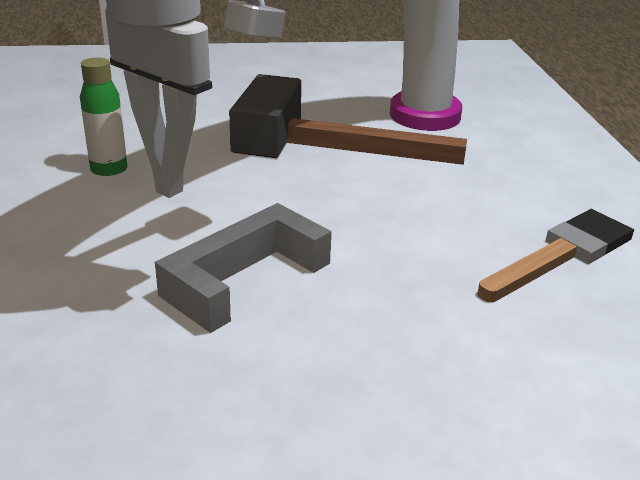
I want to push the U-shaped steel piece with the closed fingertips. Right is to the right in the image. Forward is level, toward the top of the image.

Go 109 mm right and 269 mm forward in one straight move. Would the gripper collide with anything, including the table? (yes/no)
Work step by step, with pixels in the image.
Path of the gripper's tip: [169, 191] to [307, 74]
Height above the table: 84 mm to 84 mm
Nothing is in the way.
Answer: no
